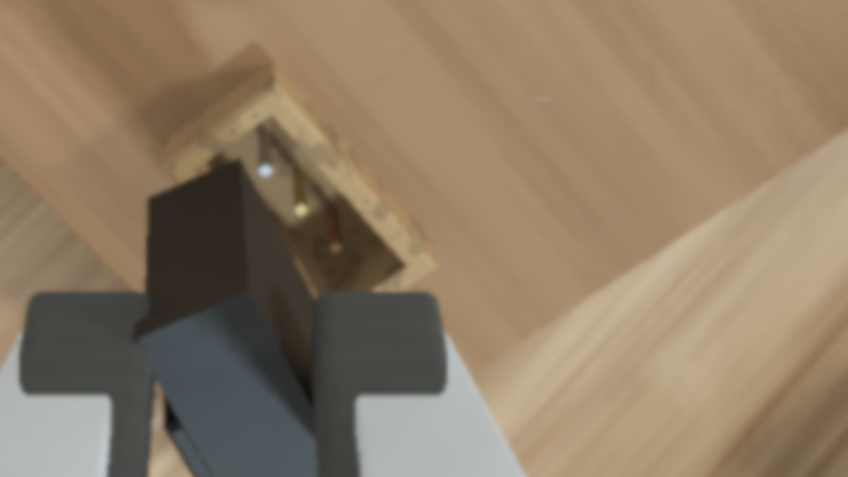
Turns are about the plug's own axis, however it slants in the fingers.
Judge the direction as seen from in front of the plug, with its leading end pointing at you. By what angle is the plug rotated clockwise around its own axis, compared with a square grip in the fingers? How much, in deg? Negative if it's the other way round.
25.4
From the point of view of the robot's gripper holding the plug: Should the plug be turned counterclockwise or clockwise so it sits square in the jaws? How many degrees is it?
Clockwise, 25.4 degrees
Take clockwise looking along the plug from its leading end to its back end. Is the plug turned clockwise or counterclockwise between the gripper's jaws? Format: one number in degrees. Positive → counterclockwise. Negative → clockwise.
-25.4
